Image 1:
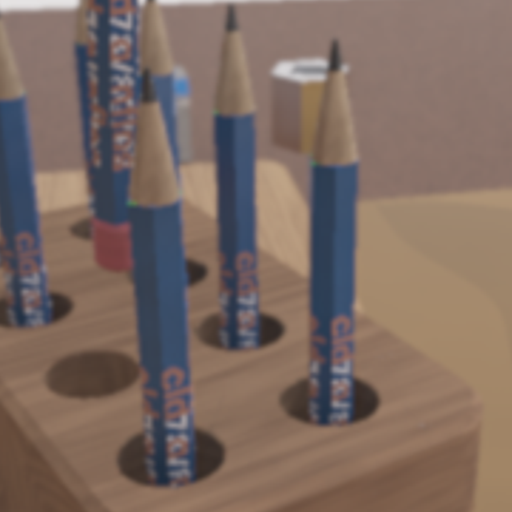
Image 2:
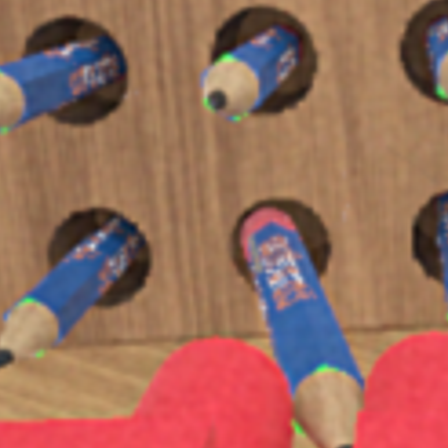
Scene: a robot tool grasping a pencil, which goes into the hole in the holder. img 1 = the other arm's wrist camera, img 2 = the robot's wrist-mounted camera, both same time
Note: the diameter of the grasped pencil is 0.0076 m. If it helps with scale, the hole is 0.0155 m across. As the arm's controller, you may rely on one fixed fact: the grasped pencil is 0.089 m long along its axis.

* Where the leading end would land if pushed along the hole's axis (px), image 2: (280, 210)
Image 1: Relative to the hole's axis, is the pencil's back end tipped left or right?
Right
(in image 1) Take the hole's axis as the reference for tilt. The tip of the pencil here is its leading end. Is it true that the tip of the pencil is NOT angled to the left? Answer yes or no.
no
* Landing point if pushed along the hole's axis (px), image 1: (126, 364)
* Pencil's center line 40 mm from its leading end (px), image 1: (113, 15)
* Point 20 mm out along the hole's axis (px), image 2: (268, 279)
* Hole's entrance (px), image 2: (280, 248)
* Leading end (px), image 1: (118, 262)
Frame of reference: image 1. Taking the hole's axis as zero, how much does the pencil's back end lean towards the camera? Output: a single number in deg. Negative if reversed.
9
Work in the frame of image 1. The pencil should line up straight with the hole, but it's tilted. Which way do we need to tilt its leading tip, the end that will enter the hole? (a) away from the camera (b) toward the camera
b
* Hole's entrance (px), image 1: (92, 372)
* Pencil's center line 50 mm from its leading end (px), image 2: (303, 334)
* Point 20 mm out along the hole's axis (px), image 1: (81, 260)
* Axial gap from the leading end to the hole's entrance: 18 mm
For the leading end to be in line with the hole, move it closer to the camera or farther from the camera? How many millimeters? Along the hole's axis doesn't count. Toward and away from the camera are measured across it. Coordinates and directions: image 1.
Closer, 2 mm
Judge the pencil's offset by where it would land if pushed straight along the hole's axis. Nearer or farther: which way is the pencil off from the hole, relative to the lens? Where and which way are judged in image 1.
Farther
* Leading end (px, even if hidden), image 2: (268, 234)
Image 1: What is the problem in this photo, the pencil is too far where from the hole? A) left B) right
B
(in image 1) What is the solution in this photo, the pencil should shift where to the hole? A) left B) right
A
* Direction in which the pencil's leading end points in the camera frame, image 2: [-0.18, -0.34, 0.92]
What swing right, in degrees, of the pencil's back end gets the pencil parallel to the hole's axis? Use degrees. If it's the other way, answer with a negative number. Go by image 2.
-9
